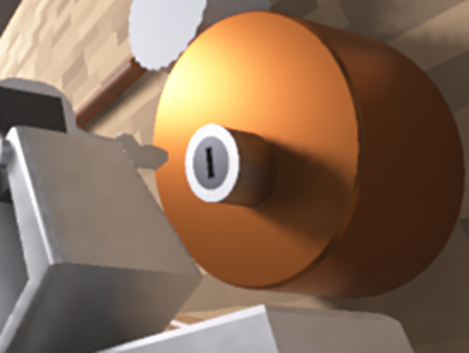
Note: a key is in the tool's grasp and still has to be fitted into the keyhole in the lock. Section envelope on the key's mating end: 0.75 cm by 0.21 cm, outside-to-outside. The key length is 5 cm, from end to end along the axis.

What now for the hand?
Twist the key 9° counterclockwise, as seen from its back end. Move the key 0.17 cm towards the camera. Then push it straight in.

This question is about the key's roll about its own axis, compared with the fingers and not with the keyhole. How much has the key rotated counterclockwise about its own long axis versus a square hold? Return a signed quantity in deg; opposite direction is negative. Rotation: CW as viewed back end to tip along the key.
-25

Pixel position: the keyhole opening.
(210, 162)

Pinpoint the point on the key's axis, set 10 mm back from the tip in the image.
(129, 150)

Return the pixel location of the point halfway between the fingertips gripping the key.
(12, 119)

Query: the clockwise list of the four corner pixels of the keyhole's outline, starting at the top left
(205, 148), (211, 146), (214, 177), (208, 178)

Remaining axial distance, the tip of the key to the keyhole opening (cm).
1.18 cm

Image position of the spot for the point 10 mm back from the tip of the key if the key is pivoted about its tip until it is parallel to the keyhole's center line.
(130, 150)

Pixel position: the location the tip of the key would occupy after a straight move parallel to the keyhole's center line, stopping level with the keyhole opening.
(205, 162)
